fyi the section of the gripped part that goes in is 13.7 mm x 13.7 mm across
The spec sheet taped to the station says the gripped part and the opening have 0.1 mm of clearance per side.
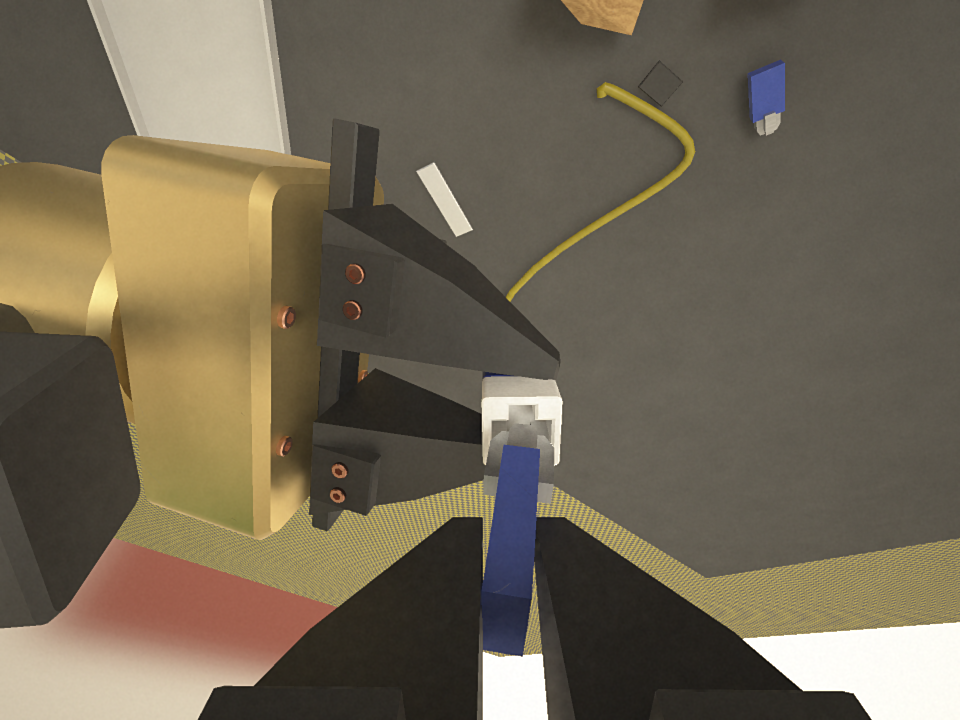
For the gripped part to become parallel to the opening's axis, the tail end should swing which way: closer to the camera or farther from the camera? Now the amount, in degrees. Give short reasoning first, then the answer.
If it were straight, the gripped part would be seen about 31° from end-on
It's seen about 44° from end-on
Its tail end leans 44 - 31 = 13° farther from the camera, so its tip points closer to the camera
=> closer, 13°

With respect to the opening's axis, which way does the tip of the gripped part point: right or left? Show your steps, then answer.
Tip at x=522, y=439
30 mm back along its center line: x=509, y=564
If it were straight, that would be at x=536, y=537
The difference has a component of 30.5 px left
At about 6.04 px/mm, that's 30.5 / 6.04 = 5.0 mm
Its tail end leans asin(5.0 / 30) = 10° that way, so its tip points right
=> right

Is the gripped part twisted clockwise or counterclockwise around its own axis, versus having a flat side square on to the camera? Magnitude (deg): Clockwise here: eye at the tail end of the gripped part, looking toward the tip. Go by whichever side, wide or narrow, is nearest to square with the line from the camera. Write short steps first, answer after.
Across its tip, its midline runs from x=501, y=437 to x=543, y=442
Square to the camera, that would run from x=501, y=437 to x=543, y=442
So it's rolled about 0°
=> 0°

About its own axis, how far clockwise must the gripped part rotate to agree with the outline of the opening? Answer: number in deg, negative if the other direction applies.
-3

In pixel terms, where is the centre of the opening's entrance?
x=521, y=433

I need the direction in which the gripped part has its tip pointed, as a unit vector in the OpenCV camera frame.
[0.16, -0.55, 0.82]

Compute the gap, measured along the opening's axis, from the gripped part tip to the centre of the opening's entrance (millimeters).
3.0 mm

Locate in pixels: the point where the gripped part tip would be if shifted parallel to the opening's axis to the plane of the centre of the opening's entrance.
x=521, y=433
